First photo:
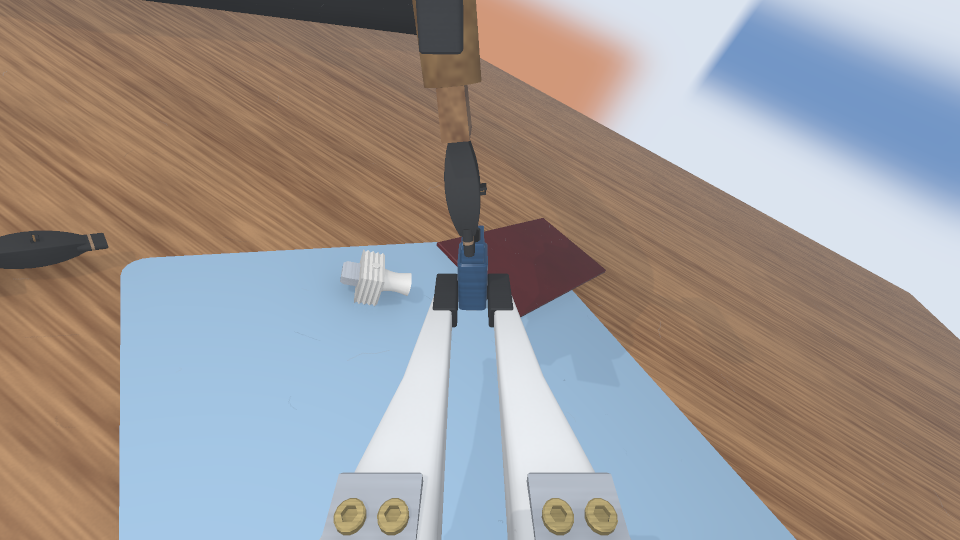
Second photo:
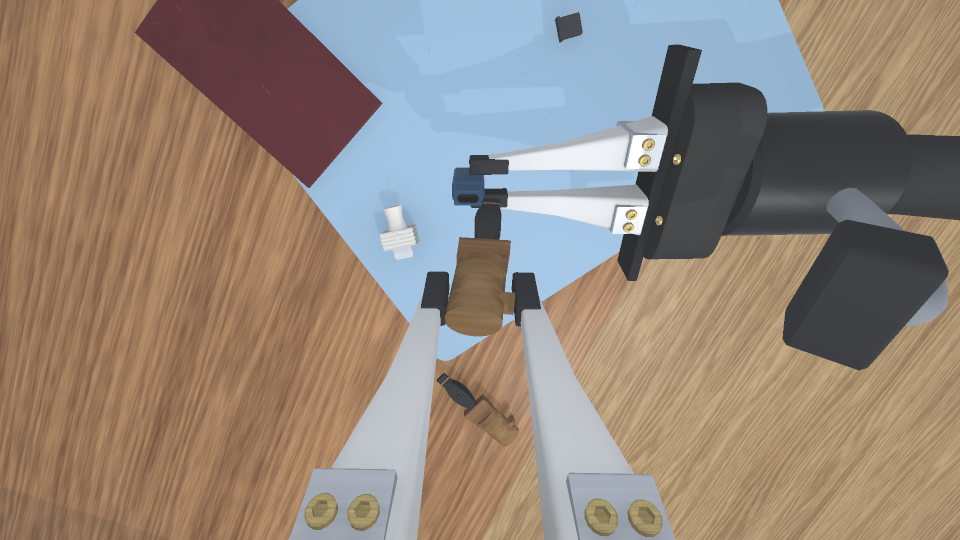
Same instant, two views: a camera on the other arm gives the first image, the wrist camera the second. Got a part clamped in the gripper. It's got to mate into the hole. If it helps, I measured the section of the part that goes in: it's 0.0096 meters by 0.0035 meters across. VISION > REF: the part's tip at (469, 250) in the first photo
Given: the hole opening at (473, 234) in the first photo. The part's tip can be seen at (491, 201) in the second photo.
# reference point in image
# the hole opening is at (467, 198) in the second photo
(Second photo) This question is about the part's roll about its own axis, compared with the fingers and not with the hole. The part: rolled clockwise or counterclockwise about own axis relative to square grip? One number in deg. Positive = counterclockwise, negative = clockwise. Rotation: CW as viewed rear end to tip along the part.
0
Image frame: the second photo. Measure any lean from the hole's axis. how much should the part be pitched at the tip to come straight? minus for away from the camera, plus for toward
-5°
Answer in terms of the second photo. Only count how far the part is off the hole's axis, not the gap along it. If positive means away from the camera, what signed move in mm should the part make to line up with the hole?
-1 mm
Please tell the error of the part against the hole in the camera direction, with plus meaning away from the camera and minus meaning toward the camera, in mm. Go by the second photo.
+1 mm
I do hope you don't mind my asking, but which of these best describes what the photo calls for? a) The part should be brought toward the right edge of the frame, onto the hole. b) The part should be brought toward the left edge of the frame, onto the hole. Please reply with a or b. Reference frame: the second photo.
b
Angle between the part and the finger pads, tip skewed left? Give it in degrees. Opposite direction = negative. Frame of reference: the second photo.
-6
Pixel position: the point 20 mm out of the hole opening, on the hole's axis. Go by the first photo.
(473, 182)
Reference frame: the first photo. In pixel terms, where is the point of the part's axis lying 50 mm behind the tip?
(453, 88)
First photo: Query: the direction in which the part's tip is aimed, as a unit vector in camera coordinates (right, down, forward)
[0.09, 0.87, 0.48]
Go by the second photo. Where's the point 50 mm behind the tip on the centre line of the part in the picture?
(482, 263)
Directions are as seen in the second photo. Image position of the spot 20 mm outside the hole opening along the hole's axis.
(466, 217)
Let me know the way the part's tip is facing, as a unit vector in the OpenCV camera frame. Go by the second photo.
[0.12, -0.65, 0.75]
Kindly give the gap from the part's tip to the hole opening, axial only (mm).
1 mm
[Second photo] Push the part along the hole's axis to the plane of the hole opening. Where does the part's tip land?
(491, 200)
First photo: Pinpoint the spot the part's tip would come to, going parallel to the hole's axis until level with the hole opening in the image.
(469, 252)
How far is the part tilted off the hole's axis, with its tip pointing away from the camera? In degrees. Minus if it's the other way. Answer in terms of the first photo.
-6
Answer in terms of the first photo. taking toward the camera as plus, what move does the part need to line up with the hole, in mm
-12 mm
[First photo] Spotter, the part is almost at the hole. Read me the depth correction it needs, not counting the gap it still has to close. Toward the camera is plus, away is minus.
-12 mm
